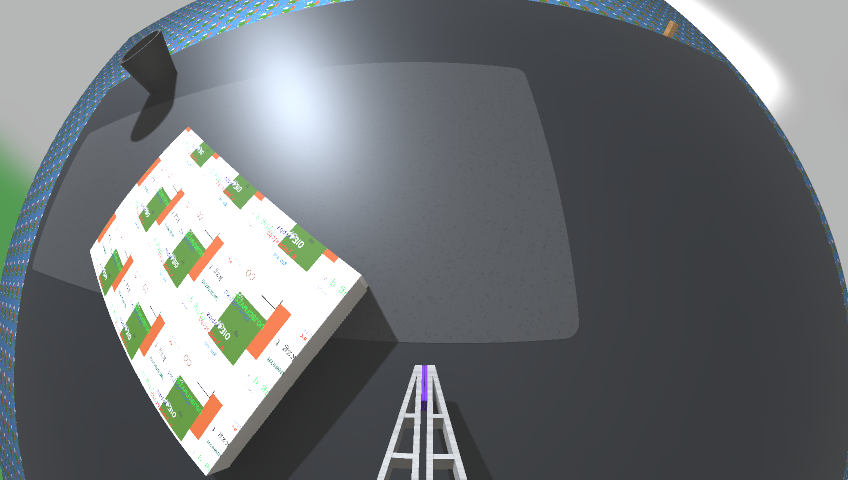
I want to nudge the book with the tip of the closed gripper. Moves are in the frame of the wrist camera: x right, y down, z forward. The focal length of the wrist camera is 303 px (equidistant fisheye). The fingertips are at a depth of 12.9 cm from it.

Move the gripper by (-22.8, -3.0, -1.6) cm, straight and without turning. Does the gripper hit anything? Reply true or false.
true
